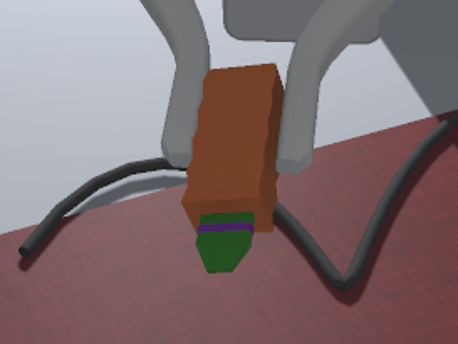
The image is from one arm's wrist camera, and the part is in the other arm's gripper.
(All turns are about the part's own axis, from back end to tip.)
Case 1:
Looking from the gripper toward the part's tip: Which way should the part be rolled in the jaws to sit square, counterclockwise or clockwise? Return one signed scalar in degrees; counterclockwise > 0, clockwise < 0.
11.9
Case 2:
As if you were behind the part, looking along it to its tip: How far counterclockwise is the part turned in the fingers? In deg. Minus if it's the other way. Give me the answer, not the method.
-11.9
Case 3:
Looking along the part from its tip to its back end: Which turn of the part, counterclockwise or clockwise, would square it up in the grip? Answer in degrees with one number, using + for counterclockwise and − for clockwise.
-11.9
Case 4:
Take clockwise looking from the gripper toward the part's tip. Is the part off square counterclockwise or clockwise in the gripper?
Clockwise
